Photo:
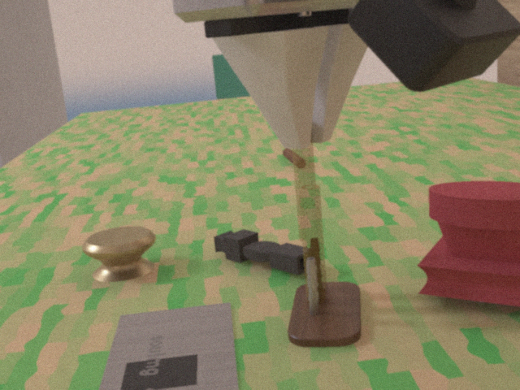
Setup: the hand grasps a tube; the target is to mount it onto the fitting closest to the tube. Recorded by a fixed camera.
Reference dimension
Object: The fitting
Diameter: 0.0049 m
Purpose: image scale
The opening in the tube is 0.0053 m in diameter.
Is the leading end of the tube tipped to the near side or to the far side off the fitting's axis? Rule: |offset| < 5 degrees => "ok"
ok

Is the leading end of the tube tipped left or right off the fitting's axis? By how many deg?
0 degrees
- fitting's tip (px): (310, 258)
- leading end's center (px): (309, 239)
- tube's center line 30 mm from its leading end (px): (304, 172)
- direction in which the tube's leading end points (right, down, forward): [0.09, 0.96, 0.26]
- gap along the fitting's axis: 9 mm
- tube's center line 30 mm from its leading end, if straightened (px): (304, 172)
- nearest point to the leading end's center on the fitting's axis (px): (309, 239)
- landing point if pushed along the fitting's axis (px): (311, 258)
